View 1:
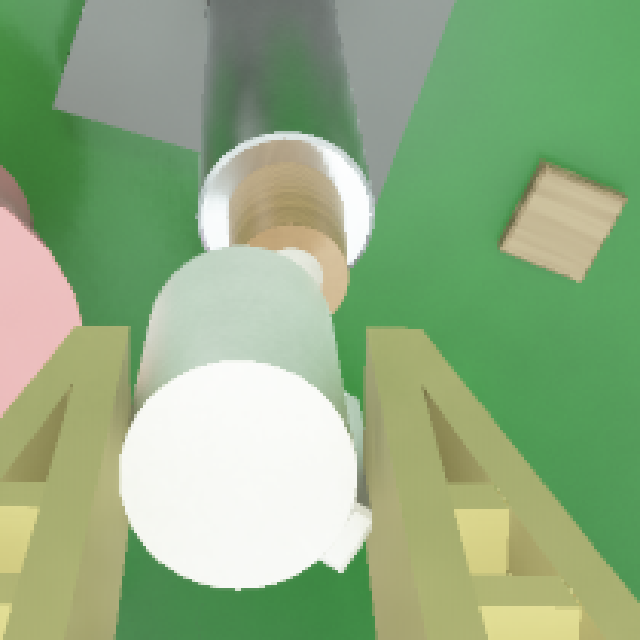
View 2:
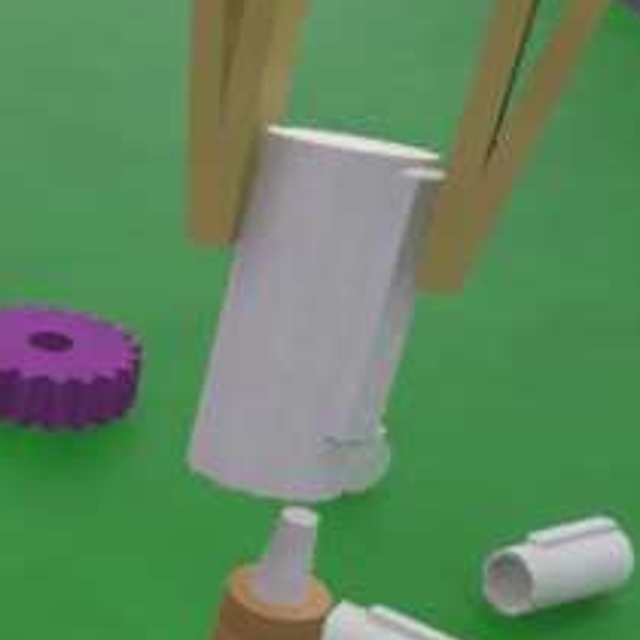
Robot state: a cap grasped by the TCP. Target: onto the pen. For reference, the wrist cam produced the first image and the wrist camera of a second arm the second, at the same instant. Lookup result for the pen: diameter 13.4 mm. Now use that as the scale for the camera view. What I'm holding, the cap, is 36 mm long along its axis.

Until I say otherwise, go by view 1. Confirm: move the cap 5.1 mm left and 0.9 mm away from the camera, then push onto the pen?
No. That move goes the wrong way. Swing the cap's tail end 11 degrees away from the camera, pivoting on its leading end. Shift the cap 5.1 mm right and 0.9 mm away from the camera. Then push it straight on.
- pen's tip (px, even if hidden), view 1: (293, 324)
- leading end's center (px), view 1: (241, 334)
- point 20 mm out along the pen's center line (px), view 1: (301, 434)
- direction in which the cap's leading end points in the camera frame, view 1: [0.00, -0.12, 0.99]
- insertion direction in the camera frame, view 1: [-0.01, -0.31, 0.95]
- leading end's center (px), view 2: (263, 475)
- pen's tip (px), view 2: (300, 516)
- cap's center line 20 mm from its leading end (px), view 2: (311, 297)
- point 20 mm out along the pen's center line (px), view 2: (346, 350)
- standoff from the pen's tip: 3.4 mm
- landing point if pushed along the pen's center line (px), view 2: (256, 501)
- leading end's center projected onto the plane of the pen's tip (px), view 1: (241, 318)
